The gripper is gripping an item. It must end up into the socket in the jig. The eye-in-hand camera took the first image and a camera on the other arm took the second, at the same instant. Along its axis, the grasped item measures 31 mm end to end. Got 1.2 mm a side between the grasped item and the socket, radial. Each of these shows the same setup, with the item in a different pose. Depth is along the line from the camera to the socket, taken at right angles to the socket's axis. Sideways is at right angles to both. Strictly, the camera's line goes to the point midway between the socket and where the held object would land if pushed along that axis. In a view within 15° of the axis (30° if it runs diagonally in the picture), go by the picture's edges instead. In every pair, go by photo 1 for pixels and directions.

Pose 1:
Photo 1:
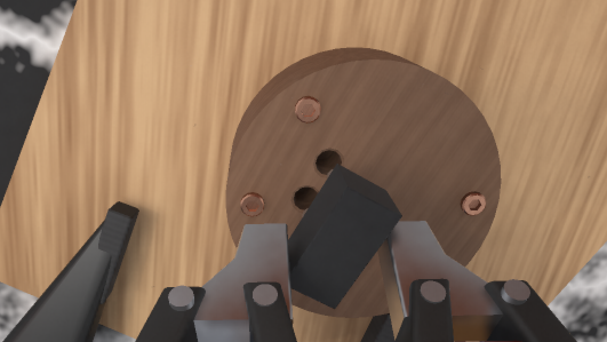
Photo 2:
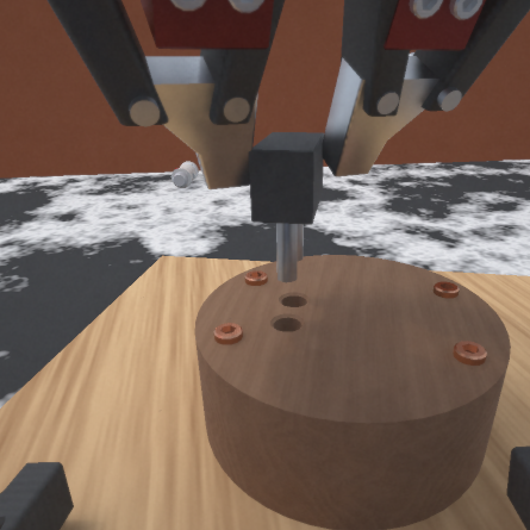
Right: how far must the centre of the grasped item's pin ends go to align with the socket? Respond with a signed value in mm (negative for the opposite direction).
0
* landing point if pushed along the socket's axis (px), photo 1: (318, 180)
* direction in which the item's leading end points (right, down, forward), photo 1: [-0.01, -0.44, 0.90]

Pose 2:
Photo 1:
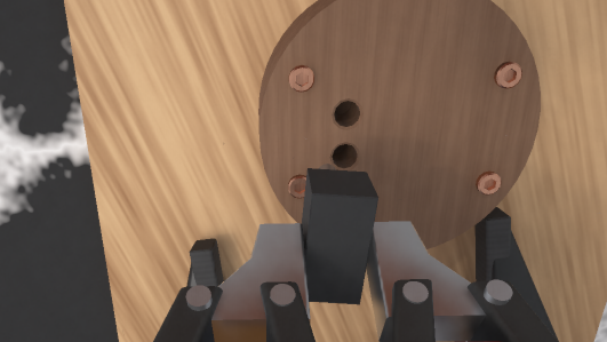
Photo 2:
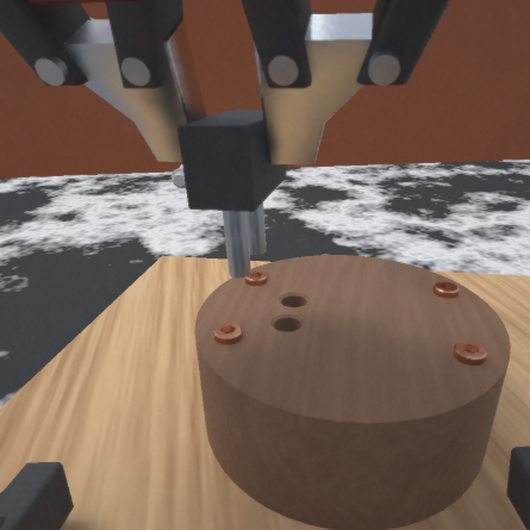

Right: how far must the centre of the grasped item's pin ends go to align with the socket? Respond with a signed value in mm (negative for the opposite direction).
12
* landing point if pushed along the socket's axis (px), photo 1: (316, 172)
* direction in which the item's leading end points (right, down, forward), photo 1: [0.02, -0.46, 0.89]

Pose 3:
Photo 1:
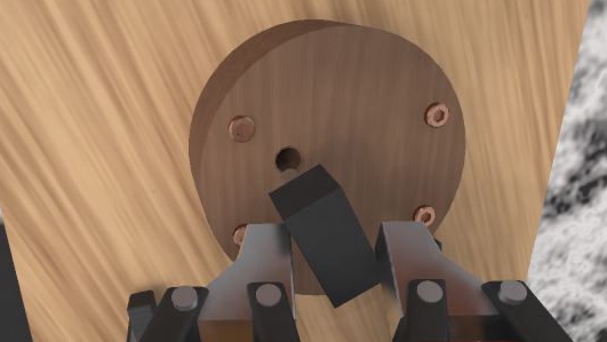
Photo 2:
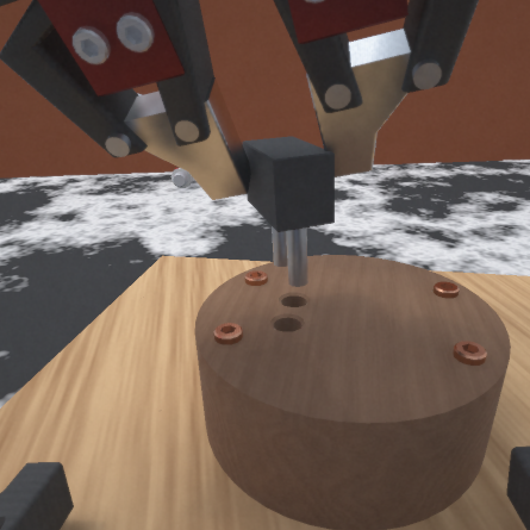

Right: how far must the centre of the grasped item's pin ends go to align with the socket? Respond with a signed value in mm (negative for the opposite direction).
0
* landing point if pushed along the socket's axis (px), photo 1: (288, 182)
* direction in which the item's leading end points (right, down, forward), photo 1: [-0.19, -0.44, 0.88]

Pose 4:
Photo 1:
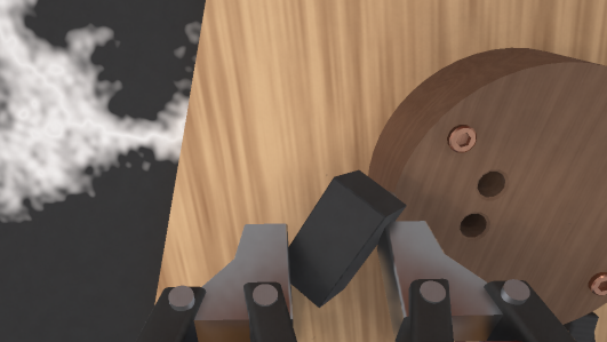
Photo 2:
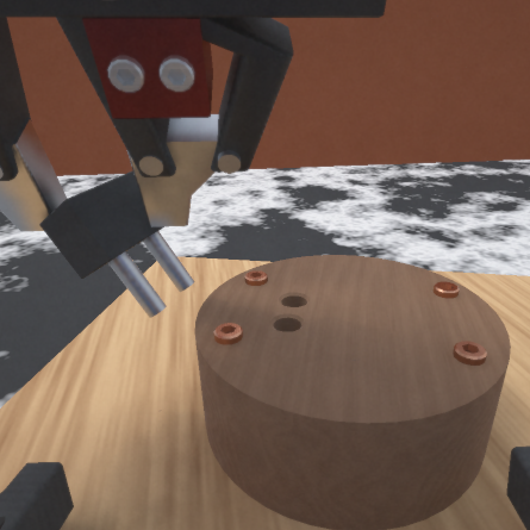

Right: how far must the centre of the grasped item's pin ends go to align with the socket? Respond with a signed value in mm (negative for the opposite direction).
30
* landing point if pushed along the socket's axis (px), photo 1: (370, 210)
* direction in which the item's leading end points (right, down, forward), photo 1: [0.50, -0.21, 0.84]

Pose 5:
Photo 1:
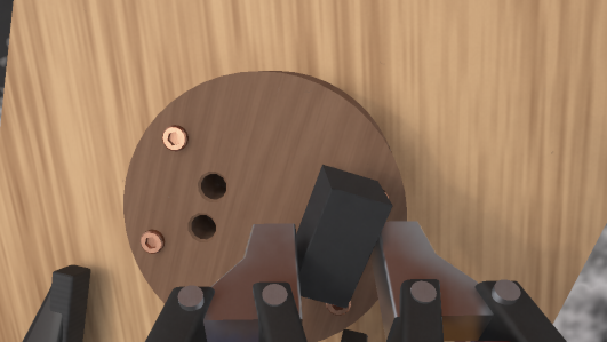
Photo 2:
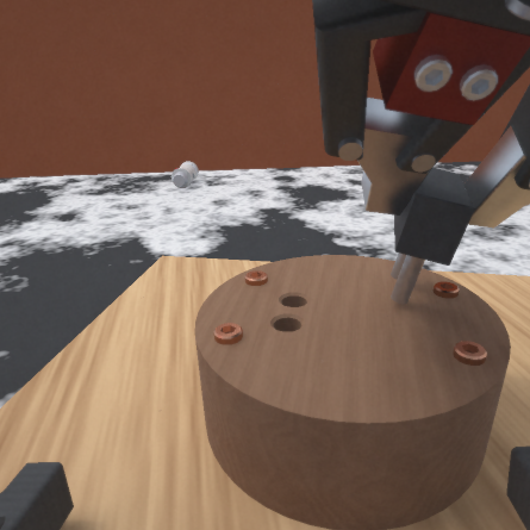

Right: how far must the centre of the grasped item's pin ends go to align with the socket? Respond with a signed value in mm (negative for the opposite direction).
-31
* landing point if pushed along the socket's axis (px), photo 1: (322, 194)
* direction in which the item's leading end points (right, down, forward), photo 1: [-0.01, -0.44, 0.90]

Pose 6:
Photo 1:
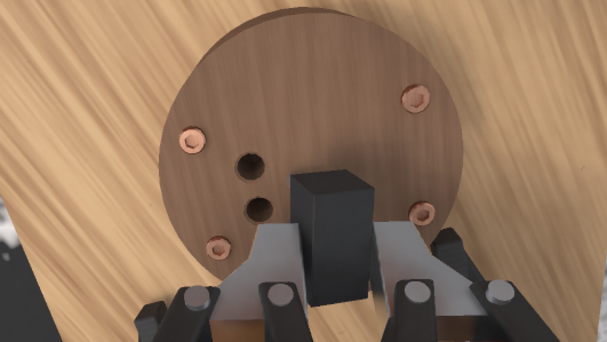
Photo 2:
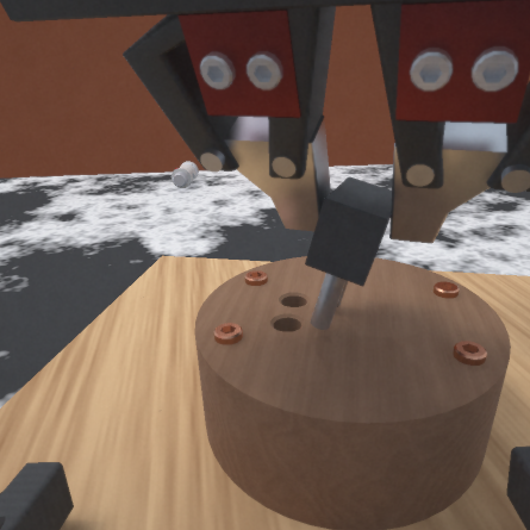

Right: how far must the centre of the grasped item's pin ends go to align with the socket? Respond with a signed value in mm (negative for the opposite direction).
-10
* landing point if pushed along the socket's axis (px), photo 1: (294, 198)
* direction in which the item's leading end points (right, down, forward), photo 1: [-0.26, -0.38, 0.89]
